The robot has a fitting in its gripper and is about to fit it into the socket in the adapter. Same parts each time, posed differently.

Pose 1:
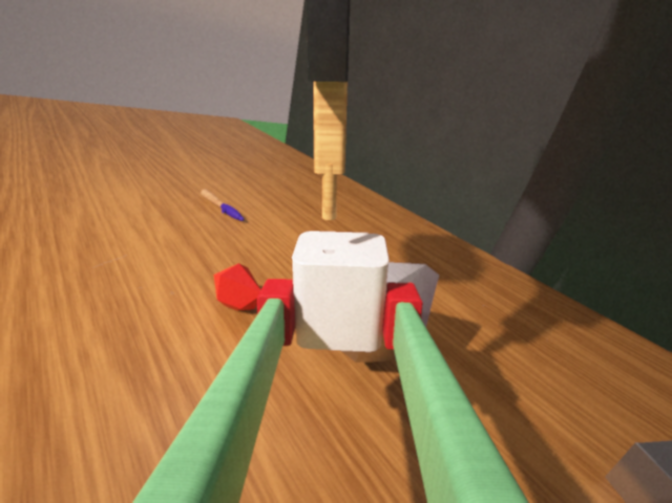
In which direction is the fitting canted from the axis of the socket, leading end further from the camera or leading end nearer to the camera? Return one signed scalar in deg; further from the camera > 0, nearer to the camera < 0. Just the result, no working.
0
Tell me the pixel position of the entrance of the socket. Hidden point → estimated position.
(329, 251)
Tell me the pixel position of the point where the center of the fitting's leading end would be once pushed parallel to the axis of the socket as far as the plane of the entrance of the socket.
(329, 251)
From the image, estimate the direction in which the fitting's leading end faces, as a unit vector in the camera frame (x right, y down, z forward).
[-0.02, 0.89, 0.45]

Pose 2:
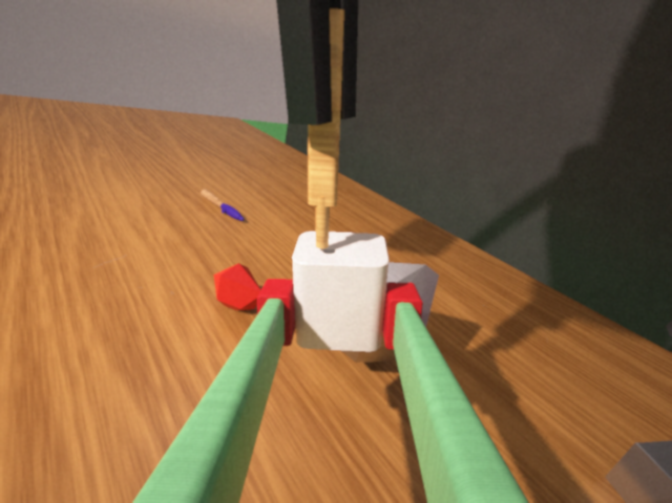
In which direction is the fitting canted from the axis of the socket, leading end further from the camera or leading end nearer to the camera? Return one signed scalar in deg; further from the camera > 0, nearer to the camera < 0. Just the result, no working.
0
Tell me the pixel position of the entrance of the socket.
(329, 251)
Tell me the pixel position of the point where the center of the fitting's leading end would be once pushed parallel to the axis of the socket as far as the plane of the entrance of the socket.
(322, 250)
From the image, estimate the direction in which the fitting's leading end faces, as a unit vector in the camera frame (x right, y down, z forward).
[-0.03, 0.89, 0.45]

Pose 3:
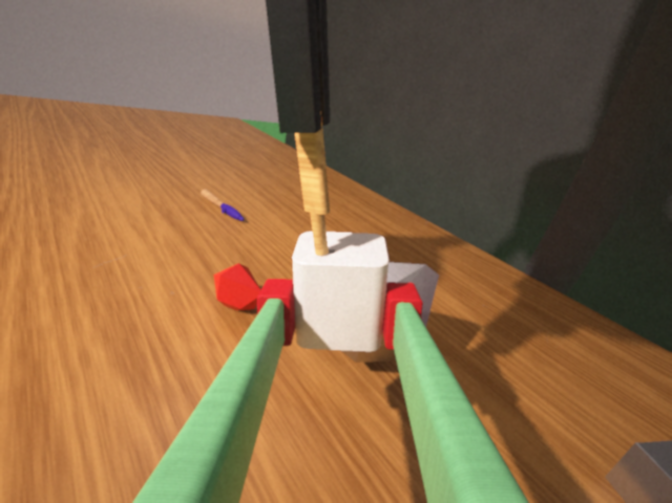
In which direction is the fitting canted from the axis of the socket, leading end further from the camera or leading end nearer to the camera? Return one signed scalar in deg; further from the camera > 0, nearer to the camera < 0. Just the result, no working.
0
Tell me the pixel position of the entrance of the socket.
(329, 251)
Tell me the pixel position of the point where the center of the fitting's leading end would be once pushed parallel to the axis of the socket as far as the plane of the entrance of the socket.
(321, 253)
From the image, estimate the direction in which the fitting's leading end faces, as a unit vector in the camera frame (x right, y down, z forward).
[0.08, 0.89, 0.45]

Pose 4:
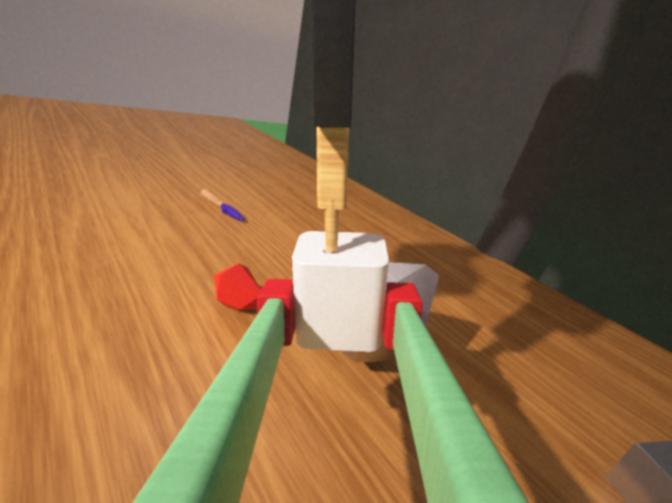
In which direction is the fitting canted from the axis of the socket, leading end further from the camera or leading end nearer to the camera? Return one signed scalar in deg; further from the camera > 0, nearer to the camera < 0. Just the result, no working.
0
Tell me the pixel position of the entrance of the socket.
(329, 251)
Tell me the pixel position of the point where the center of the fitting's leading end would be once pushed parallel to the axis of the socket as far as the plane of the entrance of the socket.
(331, 252)
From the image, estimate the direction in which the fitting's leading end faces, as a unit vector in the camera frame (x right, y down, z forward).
[-0.02, 0.89, 0.45]

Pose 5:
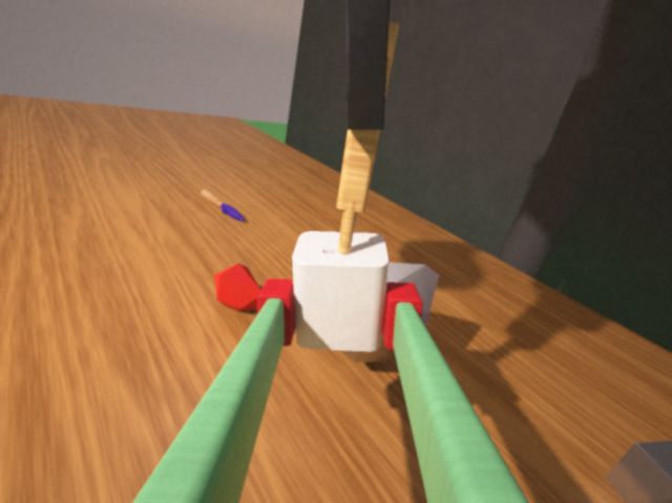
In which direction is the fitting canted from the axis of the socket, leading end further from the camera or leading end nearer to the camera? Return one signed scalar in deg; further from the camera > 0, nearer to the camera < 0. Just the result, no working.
-4
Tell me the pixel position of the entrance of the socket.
(329, 251)
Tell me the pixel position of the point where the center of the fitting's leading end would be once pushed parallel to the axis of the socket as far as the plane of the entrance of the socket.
(343, 252)
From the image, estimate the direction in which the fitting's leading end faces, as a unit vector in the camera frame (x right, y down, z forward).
[-0.14, 0.91, 0.39]
